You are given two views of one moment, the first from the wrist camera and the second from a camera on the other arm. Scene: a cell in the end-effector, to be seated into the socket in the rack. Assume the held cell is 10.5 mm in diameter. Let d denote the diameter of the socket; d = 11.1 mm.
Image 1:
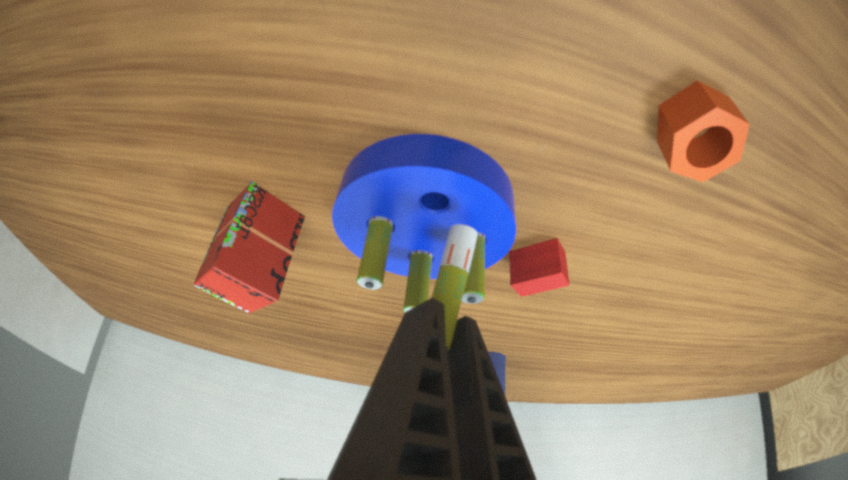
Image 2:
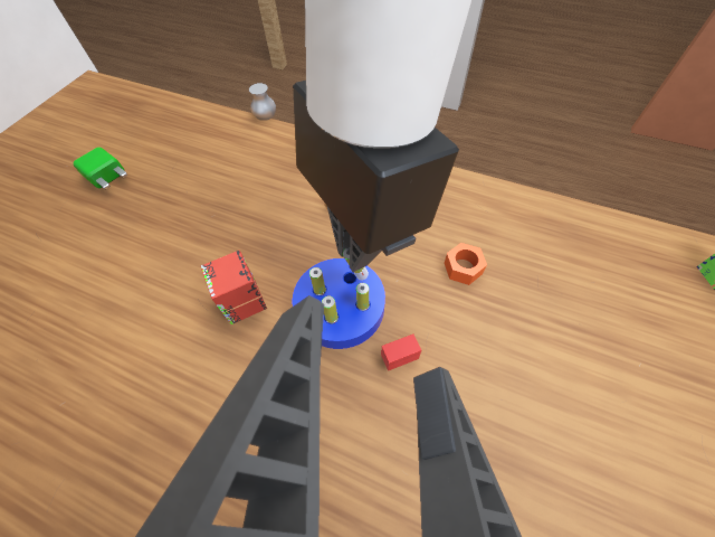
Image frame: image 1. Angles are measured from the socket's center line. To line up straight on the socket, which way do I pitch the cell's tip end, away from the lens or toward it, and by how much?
Away from the lens, 11°

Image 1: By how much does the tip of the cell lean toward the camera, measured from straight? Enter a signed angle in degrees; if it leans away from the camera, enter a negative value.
11°

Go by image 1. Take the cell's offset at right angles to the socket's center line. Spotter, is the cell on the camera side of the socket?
No

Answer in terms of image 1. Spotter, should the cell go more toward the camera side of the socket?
Yes

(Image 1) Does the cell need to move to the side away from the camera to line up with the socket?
No

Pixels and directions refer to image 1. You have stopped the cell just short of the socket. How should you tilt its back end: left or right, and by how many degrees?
Right, 10°

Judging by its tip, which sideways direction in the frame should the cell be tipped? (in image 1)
Left

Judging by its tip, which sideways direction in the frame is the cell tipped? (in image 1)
Right

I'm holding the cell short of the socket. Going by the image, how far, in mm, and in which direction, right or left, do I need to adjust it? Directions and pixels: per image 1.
11.7 mm, left
